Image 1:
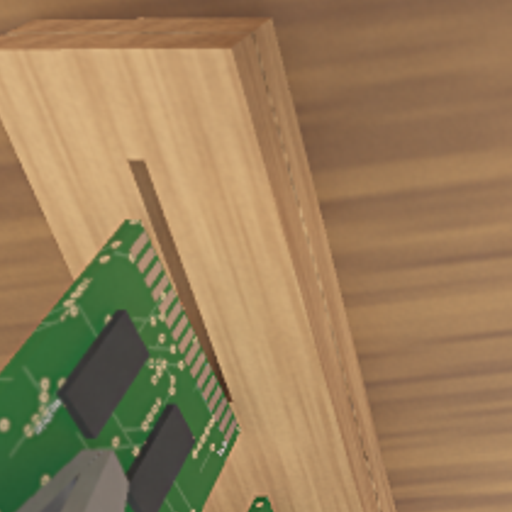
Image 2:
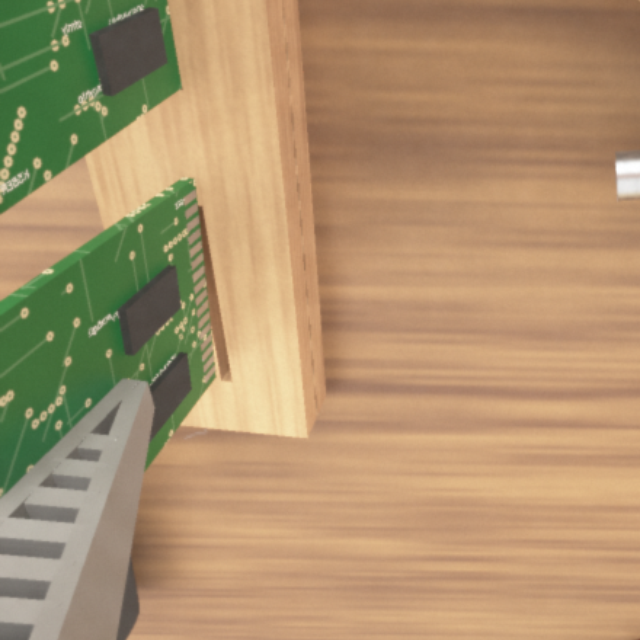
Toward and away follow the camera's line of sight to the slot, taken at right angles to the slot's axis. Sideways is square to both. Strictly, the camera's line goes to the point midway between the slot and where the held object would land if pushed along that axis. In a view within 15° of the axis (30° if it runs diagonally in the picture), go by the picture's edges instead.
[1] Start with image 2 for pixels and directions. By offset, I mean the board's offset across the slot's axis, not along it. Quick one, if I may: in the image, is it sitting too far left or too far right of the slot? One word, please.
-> left
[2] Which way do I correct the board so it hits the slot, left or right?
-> right
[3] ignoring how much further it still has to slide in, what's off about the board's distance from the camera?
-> it's too close
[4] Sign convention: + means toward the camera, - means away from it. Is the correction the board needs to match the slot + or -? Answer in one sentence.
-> The correction is -.
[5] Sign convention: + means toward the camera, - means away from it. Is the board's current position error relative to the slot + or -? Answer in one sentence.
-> The error is +.
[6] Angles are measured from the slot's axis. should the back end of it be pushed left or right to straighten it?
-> right
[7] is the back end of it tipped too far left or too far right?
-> left
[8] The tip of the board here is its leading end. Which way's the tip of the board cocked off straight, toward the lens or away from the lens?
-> Away
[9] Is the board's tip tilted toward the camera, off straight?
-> No.
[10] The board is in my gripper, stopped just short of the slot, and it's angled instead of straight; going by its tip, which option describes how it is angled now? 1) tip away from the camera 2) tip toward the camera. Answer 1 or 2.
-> 1
